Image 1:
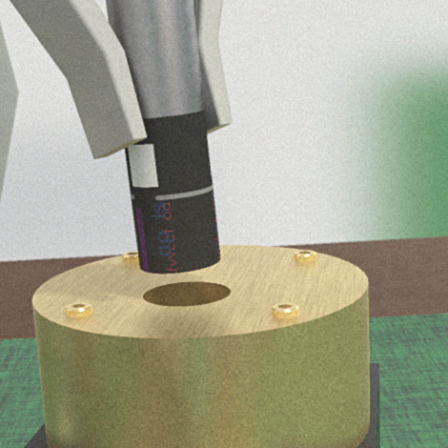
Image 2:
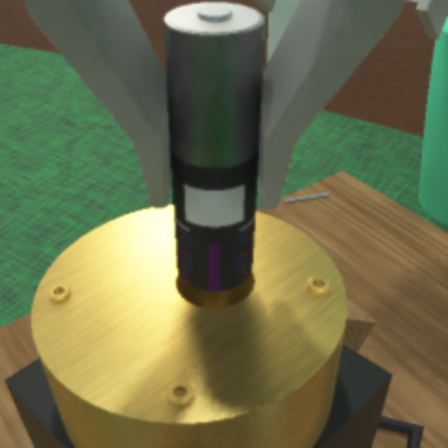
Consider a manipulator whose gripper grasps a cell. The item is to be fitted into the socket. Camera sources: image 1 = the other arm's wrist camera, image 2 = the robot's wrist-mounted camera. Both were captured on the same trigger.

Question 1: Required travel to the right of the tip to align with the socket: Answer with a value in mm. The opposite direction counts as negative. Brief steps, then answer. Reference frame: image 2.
Tip at (214, 265), socket at (215, 280)
Gap along the axis ≈ 7.5 mm
Pushed straight in, it lands at (215, 285)
Its miss has a component of 0.1 px to the right
Scale that way ≈ 3.54 px/mm
Offset = 0.1 / 3.54 = 0.0 mm
Answer: 0.0
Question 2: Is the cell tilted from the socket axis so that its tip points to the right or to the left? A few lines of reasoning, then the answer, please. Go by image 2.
Tip at (214, 265)
50 mm back along its center line: (214, 100)
If it were straight, that would be at (207, 95)
The difference has a component of 6.8 px to the right
At about 4.44 px/mm, that's 6.8 / 4.44 = 1.5 mm
Its upper end leans asin(1.5 / 50) = 2° that way, so its tip points to the left
Answer: Left
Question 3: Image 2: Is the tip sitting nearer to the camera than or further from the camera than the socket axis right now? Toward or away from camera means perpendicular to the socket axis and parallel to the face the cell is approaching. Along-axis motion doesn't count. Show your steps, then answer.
Image 2: tip at (214, 265), socket at (215, 280)
Image 1: tip at (180, 264), socket at (186, 293)
Let g be the gap along the axis, d the offset away from image 2's camera, and s the offset to the right in image 2
s ≈ 0.0 mm
In image 2 it looks 4.2 mm out along the axis: 0.75 g + 0.66 d = 4.2
In image 1 it looks 7.6 mm out along the axis: 0.96 g - 0.23 d - 0.15 s = 7.6
Solving: g = 7.4 mm, d = -2.1 mm
Answer: Nearer
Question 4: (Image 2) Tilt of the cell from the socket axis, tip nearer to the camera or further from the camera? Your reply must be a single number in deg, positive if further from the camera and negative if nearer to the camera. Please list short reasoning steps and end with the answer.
If it were straight, the cell would be seen about 50° from end-on
It's seen about 47° from end-on
Its upper end leans 50 - 47 = 3° nearer to the camera, so its tip points further from the camera
Answer: 3
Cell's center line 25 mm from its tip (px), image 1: (169, 168)
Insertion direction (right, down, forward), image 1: [0.04, 0.96, 0.26]
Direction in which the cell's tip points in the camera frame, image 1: [0.10, 0.97, 0.24]
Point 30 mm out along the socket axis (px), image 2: (211, 191)
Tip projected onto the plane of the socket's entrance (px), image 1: (182, 292)
